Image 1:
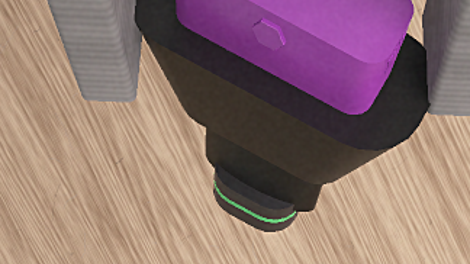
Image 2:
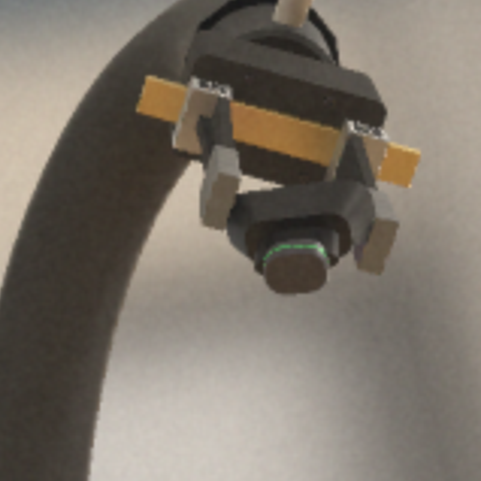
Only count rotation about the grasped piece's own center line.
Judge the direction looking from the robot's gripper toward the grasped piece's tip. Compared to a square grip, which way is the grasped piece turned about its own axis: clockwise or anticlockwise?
clockwise

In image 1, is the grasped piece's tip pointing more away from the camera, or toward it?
away

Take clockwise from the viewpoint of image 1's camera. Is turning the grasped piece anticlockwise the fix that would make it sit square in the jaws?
yes

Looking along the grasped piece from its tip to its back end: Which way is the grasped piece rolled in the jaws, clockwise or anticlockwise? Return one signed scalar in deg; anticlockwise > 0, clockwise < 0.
26

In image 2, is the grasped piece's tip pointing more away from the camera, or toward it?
toward

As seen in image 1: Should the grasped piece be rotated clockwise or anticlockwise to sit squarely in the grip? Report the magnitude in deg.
26° anticlockwise
